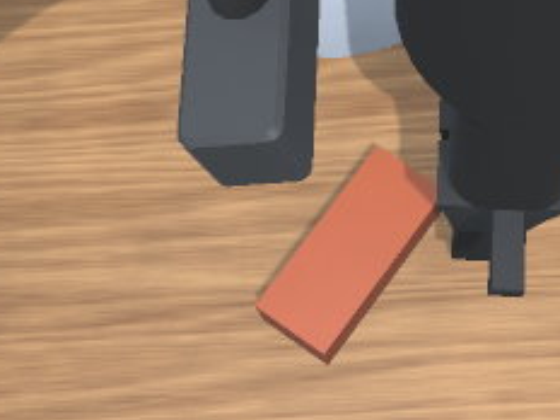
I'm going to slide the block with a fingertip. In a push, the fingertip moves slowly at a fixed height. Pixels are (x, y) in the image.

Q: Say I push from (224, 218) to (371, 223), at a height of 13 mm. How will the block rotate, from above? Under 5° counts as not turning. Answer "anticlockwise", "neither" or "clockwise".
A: clockwise
